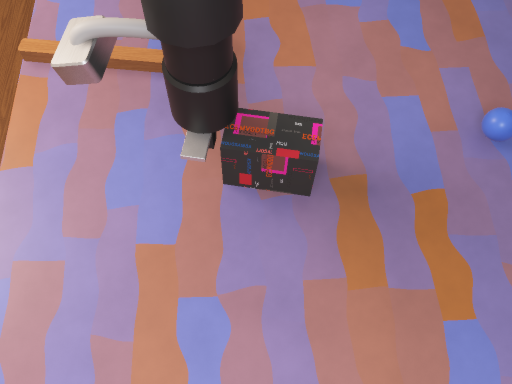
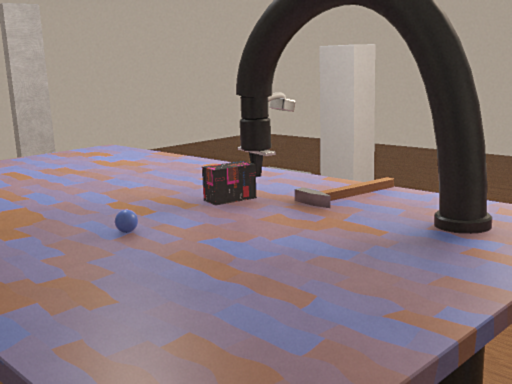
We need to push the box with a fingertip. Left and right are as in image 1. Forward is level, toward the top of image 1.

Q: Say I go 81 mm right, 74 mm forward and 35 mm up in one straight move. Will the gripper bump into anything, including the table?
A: Yes
